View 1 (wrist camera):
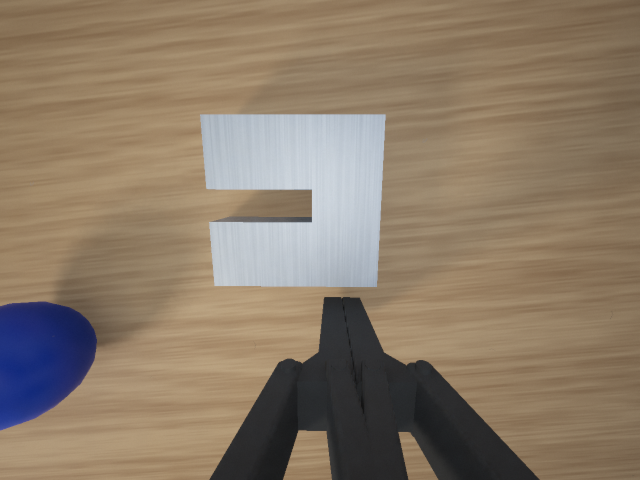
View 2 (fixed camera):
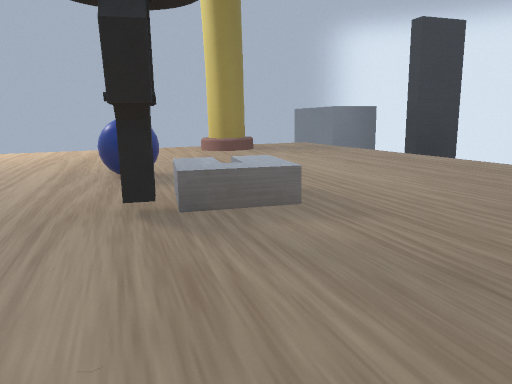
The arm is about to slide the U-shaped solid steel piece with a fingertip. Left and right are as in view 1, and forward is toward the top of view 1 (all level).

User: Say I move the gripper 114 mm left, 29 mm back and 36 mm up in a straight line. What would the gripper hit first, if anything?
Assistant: Nothing
